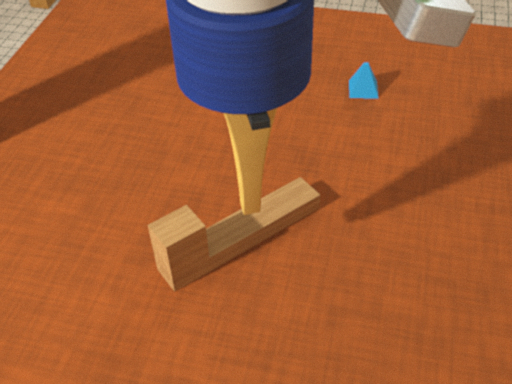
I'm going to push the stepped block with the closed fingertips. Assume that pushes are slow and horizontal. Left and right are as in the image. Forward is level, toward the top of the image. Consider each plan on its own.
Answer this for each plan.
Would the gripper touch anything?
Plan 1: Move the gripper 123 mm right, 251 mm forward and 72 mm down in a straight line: Yes.
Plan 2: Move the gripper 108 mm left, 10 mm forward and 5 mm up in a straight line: No.
